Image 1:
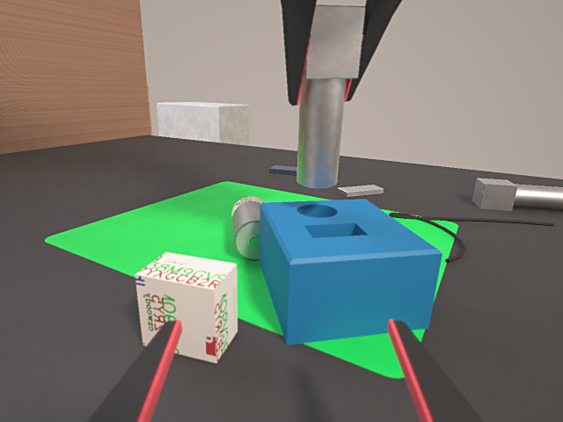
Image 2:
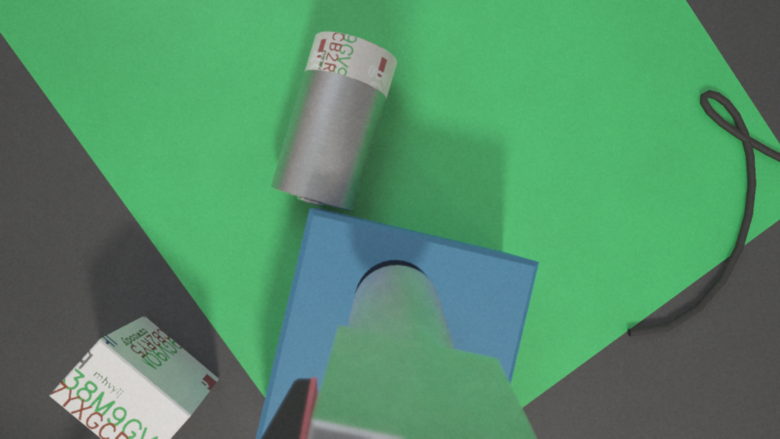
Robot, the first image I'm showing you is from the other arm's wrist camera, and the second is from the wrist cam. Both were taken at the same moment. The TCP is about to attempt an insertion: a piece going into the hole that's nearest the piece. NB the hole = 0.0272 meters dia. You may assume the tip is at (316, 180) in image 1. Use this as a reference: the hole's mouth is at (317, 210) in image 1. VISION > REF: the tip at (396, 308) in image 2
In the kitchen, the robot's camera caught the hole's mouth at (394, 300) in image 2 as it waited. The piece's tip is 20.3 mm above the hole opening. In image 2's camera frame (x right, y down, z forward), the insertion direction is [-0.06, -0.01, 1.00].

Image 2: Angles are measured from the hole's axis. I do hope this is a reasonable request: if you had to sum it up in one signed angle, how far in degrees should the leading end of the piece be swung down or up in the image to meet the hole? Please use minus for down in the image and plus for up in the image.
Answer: -7°
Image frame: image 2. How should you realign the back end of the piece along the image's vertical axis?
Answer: Tilt it up
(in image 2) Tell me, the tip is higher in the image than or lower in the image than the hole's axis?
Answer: Higher
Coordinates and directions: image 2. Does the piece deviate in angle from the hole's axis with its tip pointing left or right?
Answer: Right
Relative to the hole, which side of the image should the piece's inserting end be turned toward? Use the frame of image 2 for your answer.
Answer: Left
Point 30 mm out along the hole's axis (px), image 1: (320, 166)
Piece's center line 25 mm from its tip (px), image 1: (319, 142)
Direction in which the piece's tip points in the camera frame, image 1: [-0.02, 0.89, 0.45]
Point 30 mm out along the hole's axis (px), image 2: (403, 318)
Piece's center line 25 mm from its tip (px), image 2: (397, 338)
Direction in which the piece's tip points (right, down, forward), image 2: [0.01, -0.13, 0.99]
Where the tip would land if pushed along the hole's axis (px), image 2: (391, 296)
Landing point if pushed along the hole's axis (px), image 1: (314, 210)
